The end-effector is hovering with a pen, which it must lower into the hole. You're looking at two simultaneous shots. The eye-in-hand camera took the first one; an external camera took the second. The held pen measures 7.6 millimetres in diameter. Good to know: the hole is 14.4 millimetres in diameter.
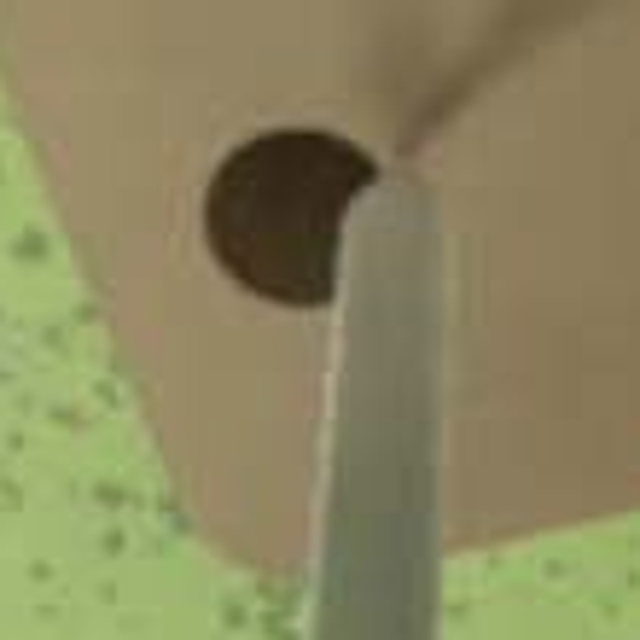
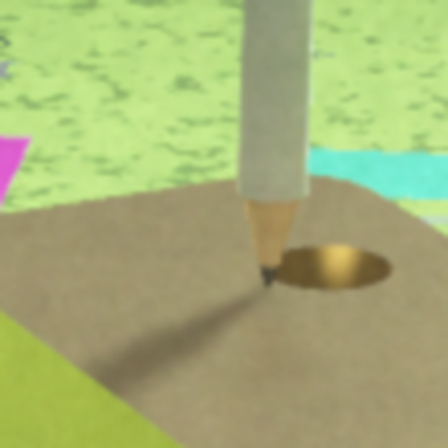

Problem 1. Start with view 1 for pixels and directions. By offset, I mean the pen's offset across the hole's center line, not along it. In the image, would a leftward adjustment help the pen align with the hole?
Yes

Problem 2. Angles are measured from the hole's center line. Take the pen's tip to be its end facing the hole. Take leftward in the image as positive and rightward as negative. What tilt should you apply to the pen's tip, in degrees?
2°

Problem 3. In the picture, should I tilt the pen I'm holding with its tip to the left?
Yes

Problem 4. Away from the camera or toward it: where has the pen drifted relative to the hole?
Toward it

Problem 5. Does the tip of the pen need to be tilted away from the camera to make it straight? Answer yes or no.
yes
